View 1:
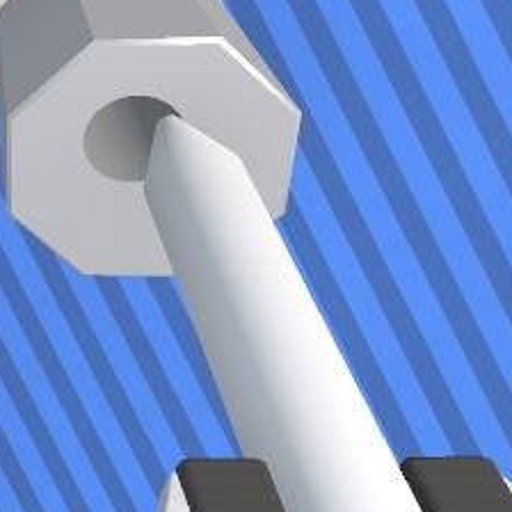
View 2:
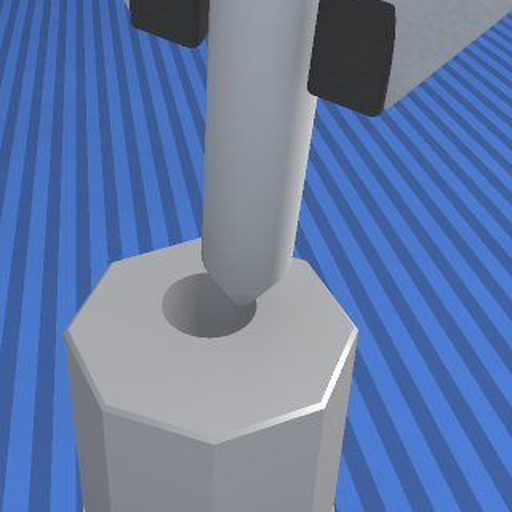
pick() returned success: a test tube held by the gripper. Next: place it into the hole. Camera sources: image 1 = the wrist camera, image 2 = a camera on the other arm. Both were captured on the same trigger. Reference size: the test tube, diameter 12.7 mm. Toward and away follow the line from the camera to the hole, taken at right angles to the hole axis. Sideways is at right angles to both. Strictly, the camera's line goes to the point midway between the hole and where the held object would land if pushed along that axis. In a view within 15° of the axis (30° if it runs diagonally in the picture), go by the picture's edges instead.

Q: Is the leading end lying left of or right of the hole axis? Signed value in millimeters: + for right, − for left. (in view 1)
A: 5.0
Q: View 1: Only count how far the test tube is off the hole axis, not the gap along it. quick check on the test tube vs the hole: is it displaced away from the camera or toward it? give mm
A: toward the camera, 1.0 mm
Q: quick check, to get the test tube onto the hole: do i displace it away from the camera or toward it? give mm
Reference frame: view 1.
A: away from the camera, 1.0 mm
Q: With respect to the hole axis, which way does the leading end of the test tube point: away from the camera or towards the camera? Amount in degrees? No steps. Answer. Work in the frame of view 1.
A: 15° towards
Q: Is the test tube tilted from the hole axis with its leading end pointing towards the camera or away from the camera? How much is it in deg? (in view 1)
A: 15° towards
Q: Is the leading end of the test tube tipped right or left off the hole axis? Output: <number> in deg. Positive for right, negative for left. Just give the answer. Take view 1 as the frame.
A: -1
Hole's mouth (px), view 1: [134, 139]
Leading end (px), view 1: [167, 123]
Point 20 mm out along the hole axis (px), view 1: [162, 217]
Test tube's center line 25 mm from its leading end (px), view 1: [229, 262]
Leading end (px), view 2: [242, 296]
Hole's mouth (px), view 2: [209, 304]
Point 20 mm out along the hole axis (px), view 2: [210, 196]
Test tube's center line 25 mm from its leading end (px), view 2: [252, 194]
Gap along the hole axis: 0.6 mm
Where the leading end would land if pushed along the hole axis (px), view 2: [242, 299]
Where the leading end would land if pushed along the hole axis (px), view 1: [167, 122]
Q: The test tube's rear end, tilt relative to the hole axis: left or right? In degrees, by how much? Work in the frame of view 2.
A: 1° right
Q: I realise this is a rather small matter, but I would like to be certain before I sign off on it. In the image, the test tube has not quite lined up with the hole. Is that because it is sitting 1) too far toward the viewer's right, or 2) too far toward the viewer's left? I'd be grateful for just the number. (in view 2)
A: 1
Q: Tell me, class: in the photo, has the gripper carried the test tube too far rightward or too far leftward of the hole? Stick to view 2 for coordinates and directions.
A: It has carried it too far rightward.
